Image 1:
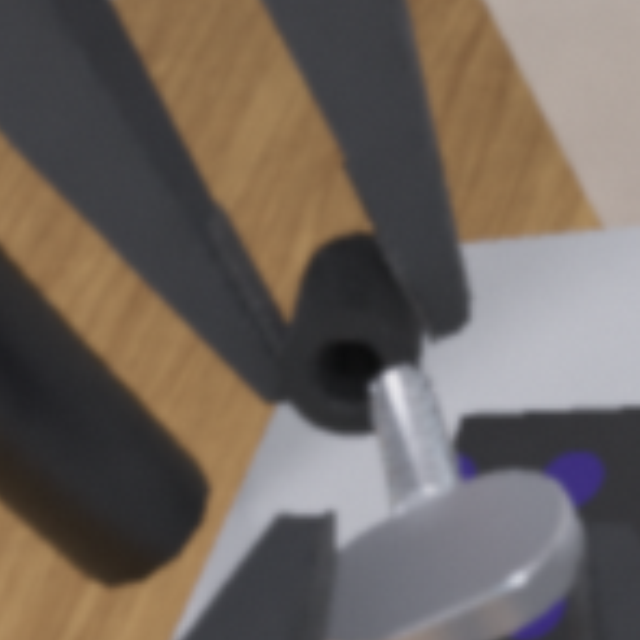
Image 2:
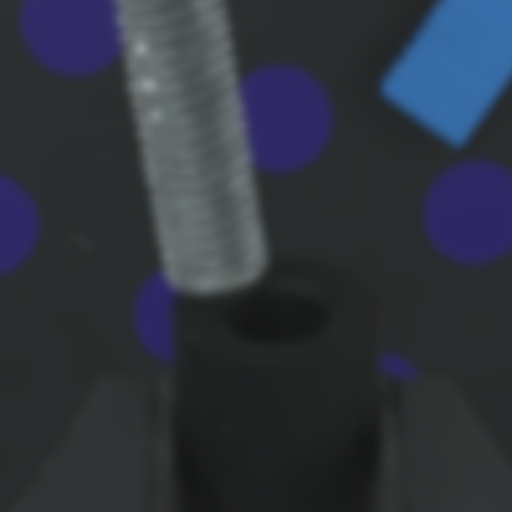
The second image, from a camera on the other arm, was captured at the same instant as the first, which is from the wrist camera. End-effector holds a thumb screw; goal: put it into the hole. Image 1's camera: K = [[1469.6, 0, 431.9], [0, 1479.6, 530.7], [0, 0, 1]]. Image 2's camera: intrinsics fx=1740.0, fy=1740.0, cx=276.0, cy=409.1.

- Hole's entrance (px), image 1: (349, 375)
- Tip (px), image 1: (403, 397)
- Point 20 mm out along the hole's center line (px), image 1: (337, 445)
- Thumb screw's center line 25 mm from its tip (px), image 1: (424, 488)
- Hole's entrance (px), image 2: (276, 308)
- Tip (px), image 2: (216, 271)
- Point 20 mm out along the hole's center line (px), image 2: (276, 116)
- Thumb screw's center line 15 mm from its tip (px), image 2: (191, 128)
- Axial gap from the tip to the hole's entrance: 0.8 mm
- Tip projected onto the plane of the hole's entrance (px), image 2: (216, 278)
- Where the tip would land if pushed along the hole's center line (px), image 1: (404, 394)
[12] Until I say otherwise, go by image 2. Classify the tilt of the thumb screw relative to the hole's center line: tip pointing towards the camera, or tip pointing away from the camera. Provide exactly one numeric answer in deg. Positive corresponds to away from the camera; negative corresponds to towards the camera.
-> -3.7
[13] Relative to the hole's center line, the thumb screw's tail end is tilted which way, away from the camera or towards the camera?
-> Away
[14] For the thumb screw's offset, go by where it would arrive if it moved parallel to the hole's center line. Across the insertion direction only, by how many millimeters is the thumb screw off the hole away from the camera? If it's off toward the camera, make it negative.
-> +6.0 mm
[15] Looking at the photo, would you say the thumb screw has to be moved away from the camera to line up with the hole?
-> No
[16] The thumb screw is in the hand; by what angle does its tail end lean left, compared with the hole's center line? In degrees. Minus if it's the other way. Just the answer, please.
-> 7.9
